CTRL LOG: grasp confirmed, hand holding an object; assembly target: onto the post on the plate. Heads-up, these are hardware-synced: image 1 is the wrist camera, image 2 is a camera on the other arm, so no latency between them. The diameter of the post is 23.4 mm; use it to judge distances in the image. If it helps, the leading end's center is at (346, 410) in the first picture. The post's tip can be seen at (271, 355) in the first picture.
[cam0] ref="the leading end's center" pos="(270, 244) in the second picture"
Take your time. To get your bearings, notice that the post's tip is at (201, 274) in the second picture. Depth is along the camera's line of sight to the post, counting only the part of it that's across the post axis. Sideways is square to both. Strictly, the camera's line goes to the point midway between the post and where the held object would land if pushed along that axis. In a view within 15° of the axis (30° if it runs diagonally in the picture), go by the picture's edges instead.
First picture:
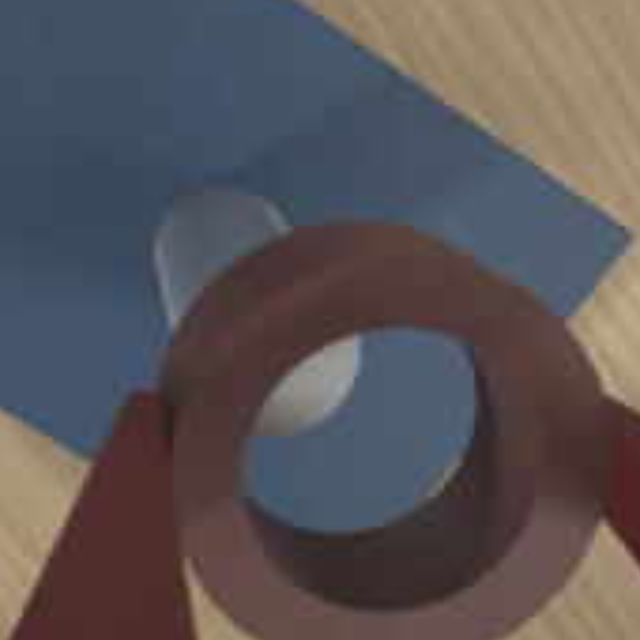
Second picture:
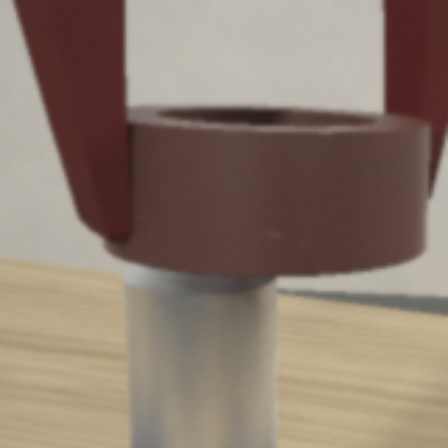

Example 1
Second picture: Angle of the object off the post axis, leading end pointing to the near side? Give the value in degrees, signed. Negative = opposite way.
3

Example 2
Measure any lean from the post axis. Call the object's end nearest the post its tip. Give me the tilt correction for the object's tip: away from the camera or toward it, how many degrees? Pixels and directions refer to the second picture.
Away from the camera, 3°

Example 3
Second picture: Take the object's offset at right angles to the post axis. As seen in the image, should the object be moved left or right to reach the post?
Left

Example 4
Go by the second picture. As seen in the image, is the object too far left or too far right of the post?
Too far right

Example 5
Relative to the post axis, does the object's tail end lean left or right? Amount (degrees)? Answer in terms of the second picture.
0°
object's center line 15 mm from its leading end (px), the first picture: (379, 456)
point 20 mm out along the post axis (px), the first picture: (300, 415)
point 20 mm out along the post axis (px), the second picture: (198, 149)
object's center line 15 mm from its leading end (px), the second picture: (269, 149)
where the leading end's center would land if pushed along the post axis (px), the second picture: (270, 276)
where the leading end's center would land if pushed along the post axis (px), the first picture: (337, 395)
